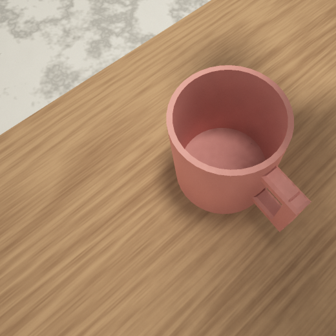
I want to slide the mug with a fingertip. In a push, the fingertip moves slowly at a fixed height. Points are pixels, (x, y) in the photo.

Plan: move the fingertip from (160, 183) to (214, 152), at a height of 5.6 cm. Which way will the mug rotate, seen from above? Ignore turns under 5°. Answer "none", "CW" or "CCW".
none
